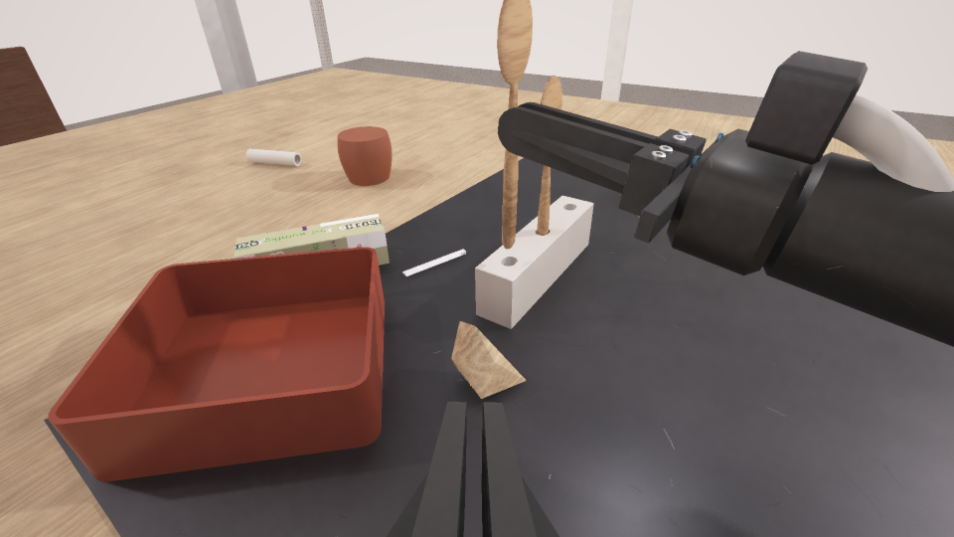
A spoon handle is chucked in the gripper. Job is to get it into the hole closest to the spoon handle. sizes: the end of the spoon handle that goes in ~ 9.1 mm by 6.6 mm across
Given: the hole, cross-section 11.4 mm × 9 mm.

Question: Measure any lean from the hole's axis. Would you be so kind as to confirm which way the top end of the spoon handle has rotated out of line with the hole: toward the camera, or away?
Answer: Toward
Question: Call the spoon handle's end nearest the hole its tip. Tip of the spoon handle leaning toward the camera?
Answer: No
